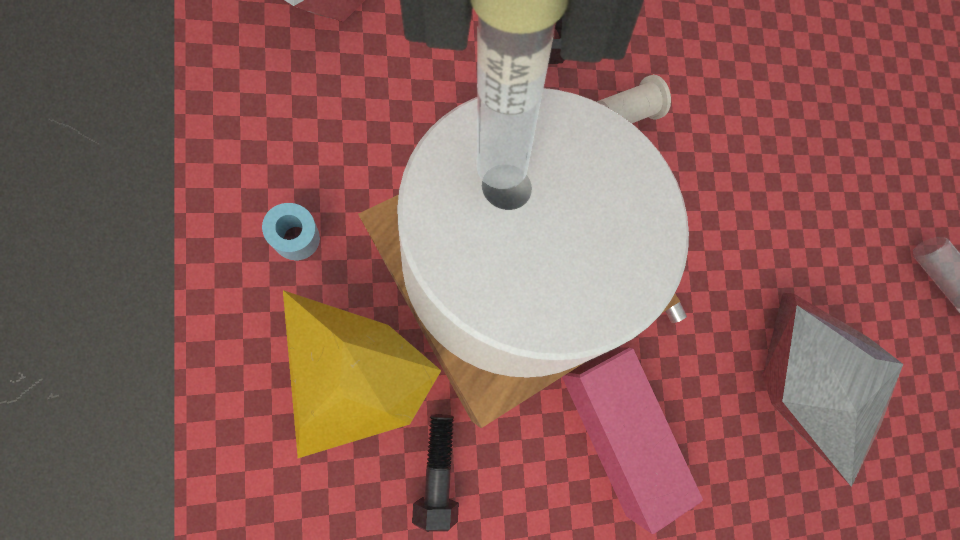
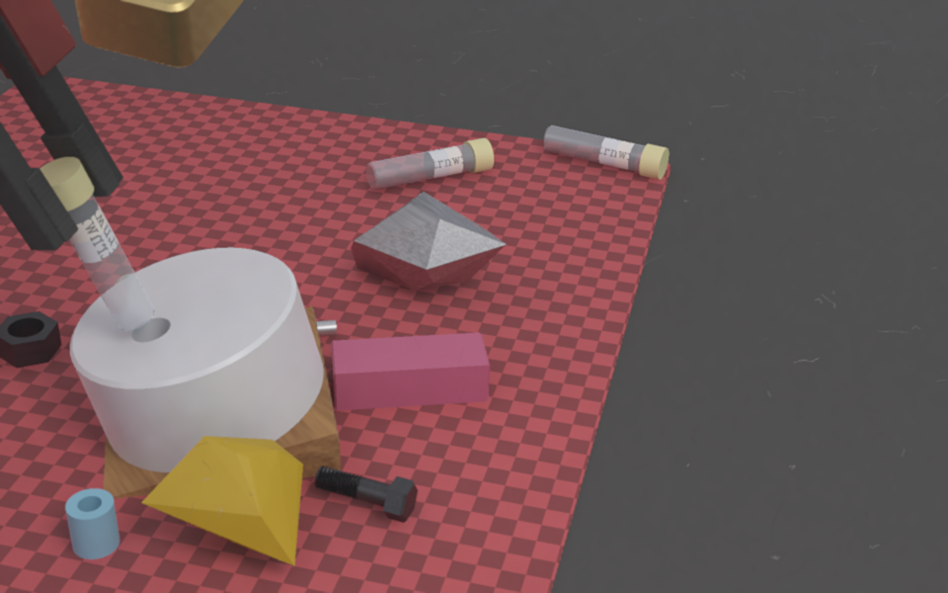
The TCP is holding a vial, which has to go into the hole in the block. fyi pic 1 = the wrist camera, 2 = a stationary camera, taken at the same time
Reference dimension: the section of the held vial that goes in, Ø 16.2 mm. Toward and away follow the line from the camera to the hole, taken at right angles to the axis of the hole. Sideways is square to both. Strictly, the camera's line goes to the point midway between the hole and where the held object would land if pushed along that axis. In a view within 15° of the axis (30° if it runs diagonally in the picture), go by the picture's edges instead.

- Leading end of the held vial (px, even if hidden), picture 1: (502, 168)
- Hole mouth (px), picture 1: (506, 186)
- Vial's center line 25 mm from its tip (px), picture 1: (506, 119)
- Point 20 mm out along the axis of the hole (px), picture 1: (518, 154)
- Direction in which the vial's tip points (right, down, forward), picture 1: [-0.01, 0.32, 0.95]
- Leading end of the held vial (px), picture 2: (136, 318)
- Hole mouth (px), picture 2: (151, 329)
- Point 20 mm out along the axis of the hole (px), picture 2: (135, 291)
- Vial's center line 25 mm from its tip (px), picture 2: (112, 273)
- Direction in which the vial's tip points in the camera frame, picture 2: [0.24, 0.74, 0.62]
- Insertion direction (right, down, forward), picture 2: [0.19, 0.81, 0.56]
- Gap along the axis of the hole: 8.0 mm
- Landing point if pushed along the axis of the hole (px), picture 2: (143, 333)
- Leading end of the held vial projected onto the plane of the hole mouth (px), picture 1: (498, 180)
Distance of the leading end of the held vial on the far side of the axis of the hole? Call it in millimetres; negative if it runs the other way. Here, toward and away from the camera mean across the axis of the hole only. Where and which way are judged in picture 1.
+1.3
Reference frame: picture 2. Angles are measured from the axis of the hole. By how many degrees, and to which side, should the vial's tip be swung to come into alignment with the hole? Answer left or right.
5.1 degrees, left
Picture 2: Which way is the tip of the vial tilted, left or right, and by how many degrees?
Right, 5.1 degrees
